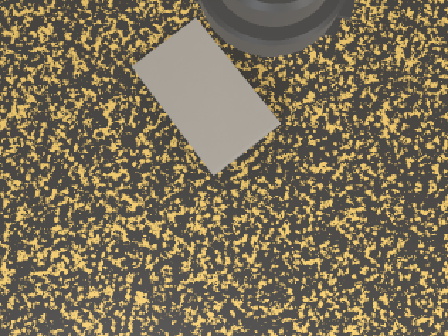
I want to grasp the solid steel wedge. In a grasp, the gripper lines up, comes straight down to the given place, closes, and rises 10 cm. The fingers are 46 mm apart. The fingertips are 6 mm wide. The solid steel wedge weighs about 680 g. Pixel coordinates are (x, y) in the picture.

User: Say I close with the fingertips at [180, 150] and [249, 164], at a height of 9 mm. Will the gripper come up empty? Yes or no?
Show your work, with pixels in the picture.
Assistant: Way in: clear.
The fingers overlap it by 24 mm from their tips.
They meet a corner or a slope.
That's too steep for friction to hold.
Answer: Yes
